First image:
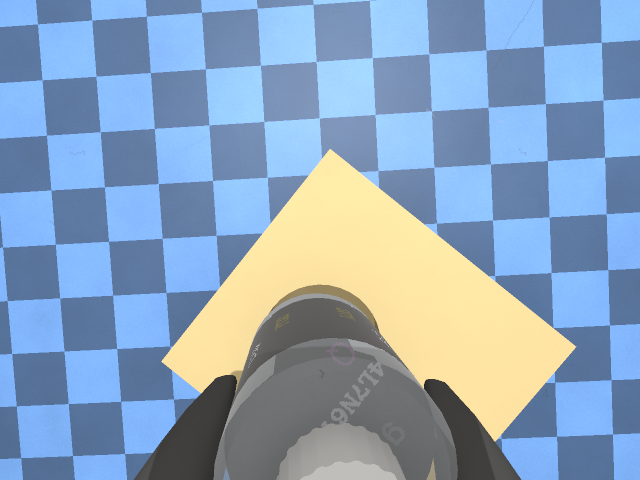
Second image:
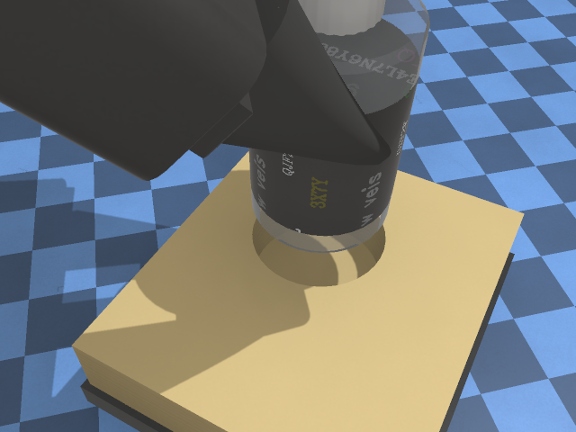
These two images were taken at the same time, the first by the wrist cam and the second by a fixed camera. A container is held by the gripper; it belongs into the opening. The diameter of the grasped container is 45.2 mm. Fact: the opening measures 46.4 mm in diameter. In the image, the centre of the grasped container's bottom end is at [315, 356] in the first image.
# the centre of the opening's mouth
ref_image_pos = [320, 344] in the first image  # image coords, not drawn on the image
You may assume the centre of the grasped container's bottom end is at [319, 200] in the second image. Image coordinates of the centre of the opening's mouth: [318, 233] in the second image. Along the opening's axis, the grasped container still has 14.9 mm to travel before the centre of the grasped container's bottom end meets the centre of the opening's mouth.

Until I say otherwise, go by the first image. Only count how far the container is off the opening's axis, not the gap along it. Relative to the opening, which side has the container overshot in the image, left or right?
Left
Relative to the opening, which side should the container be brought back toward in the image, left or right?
Right
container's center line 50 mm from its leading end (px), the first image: [328, 425]
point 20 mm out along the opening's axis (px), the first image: [318, 361]
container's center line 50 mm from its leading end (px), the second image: [330, 81]
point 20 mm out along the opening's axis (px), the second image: [320, 192]
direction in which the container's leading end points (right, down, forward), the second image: [-0.01, 0.62, 0.79]
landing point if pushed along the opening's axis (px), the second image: [318, 230]
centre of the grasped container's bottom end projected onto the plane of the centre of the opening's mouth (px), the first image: [317, 344]
